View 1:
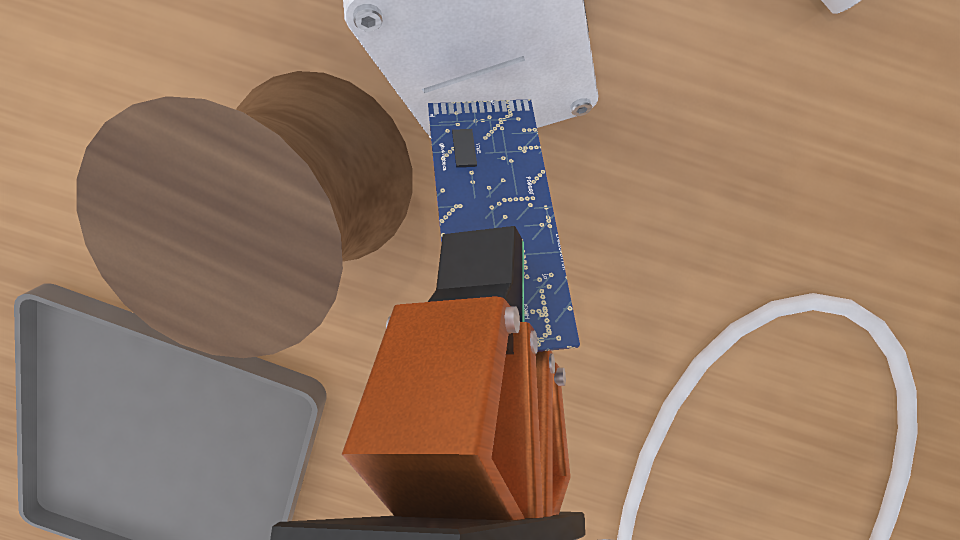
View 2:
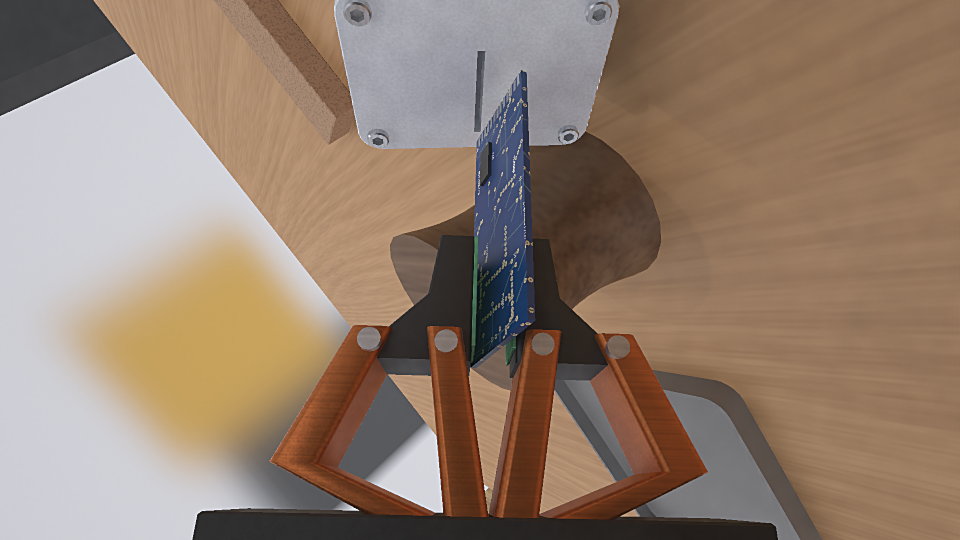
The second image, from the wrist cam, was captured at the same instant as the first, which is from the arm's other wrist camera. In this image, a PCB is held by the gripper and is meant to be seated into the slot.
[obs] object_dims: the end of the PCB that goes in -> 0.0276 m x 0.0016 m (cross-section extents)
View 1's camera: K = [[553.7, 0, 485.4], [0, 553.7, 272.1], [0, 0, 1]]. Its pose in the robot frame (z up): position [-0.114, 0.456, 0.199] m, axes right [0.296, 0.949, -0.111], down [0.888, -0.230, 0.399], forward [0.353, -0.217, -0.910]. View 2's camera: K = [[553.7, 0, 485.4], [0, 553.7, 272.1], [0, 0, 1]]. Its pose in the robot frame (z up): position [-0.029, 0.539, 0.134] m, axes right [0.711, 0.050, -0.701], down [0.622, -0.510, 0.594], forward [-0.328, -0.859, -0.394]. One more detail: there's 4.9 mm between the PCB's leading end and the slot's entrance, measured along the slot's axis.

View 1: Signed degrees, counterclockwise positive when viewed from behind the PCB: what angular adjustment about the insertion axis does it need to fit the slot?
+22

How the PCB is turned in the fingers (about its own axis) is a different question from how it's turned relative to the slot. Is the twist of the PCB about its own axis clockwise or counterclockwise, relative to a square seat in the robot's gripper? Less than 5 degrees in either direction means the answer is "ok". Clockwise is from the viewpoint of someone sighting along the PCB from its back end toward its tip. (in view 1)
Clockwise

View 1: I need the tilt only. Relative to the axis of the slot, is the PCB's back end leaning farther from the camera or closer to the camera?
Closer

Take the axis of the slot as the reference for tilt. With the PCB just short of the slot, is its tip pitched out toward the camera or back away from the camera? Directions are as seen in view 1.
Back away from the camera

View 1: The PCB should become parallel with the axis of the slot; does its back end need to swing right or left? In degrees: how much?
1 degree right

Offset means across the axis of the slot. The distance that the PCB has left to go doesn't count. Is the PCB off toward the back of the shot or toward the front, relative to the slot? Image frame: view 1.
Toward the back

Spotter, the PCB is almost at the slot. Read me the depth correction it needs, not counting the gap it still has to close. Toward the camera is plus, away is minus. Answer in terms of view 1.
+5.3 mm
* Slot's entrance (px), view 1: (472, 75)
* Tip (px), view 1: (479, 102)
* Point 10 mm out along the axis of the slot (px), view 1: (478, 107)
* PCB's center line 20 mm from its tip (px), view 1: (489, 164)
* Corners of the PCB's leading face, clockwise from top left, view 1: (427, 102), (531, 98), (530, 102), (427, 106)
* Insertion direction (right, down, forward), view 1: [-0.15, -0.93, 0.33]
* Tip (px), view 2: (499, 108)
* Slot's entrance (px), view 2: (479, 94)
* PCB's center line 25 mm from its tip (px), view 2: (499, 180)
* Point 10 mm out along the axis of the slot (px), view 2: (481, 121)
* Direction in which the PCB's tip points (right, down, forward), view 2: [0.01, -0.86, 0.51]
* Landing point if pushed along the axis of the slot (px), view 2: (498, 95)
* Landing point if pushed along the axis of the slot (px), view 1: (477, 87)
